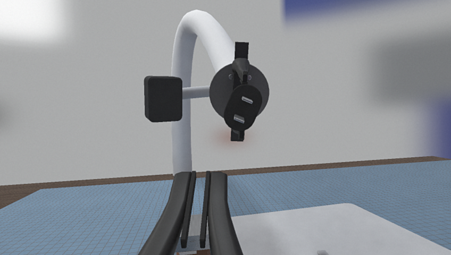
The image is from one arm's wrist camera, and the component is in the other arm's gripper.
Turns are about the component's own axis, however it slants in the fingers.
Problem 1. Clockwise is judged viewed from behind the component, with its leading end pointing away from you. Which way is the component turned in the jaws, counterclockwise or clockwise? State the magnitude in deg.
counterclockwise, 20°
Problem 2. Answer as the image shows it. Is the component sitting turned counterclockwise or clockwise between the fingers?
clockwise
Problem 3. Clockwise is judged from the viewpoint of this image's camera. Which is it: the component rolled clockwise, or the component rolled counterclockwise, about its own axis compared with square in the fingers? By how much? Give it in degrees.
clockwise, 20°
